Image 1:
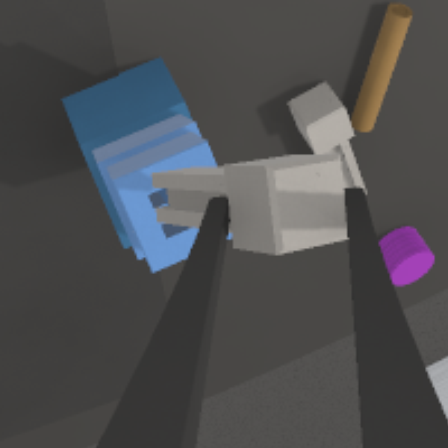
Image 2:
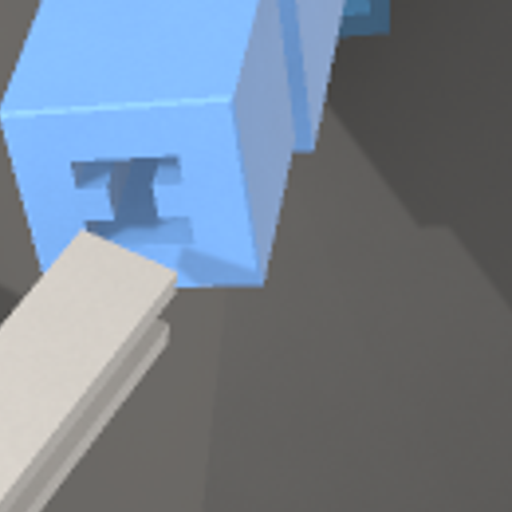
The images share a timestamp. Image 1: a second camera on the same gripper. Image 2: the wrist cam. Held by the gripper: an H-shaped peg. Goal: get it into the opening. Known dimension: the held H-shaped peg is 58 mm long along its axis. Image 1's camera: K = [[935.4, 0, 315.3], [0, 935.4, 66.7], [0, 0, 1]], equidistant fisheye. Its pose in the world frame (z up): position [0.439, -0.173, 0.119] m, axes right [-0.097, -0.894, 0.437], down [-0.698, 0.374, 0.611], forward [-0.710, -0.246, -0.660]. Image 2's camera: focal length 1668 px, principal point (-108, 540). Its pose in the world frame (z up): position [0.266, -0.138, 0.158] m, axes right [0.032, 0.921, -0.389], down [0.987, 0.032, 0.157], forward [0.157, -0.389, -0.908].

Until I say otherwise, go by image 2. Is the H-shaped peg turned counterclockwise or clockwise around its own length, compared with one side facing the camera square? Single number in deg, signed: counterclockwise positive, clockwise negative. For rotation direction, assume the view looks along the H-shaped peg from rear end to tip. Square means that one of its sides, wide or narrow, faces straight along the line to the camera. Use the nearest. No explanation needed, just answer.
21

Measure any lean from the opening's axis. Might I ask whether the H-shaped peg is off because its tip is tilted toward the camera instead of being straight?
Yes

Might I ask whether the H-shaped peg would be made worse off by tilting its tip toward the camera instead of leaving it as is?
Yes

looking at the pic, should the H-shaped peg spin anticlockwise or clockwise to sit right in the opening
anticlockwise

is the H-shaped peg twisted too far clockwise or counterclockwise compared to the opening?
clockwise

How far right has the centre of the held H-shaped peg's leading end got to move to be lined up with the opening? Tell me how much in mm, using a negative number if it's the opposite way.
-1.7

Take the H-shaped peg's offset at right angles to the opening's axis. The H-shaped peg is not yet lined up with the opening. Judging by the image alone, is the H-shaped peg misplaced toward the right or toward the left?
Toward the right

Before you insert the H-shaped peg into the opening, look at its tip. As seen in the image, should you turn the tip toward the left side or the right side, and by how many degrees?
The left side, 18 degrees

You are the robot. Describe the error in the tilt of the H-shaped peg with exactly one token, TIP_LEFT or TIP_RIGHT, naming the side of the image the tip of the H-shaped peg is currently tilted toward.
TIP_RIGHT

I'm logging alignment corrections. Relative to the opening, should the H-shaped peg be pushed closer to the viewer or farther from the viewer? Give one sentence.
It should be pushed closer to the viewer.

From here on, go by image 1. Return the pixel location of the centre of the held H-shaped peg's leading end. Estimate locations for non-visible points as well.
(176, 194)

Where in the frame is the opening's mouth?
(179, 207)

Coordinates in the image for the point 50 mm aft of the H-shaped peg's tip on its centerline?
(288, 202)

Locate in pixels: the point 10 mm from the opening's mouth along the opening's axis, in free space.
(184, 214)

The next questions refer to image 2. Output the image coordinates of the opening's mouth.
(132, 203)

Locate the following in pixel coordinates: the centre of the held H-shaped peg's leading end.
(124, 288)

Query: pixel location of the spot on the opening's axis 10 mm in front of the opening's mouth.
(114, 263)

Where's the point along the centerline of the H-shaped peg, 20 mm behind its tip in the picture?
(27, 410)

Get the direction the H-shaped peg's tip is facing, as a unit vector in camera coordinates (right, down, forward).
[0.56, -0.70, 0.45]

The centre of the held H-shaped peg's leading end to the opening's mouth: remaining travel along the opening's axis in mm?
8.3 mm

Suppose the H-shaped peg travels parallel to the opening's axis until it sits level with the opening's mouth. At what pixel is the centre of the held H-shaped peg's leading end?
(139, 237)

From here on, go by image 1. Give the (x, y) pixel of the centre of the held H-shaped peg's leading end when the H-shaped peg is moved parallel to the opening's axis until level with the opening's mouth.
(172, 189)

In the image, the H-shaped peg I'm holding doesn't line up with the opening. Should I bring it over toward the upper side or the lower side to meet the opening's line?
lower

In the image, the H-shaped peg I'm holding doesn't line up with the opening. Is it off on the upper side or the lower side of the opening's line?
upper
